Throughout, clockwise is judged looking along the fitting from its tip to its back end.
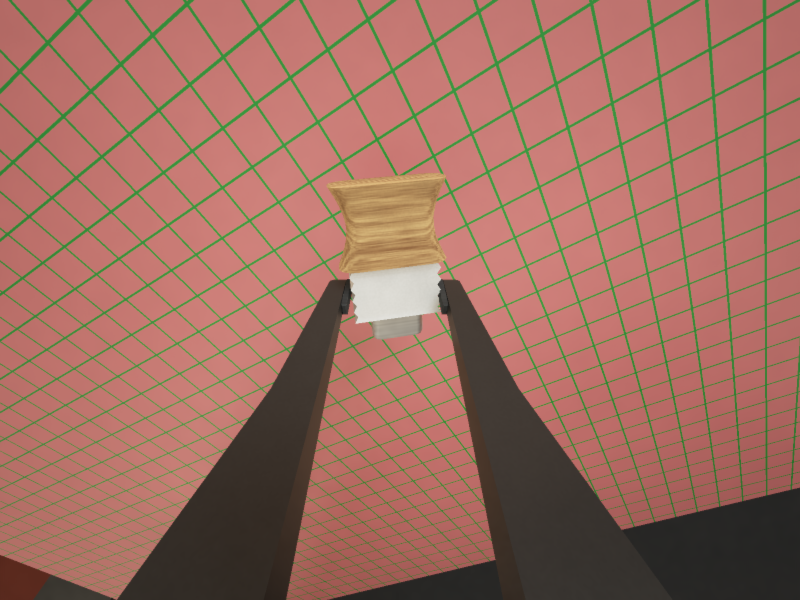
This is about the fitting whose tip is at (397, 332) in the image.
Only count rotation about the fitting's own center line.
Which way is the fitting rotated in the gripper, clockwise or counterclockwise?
Clockwise
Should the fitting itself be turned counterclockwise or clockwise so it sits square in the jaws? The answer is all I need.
Counterclockwise
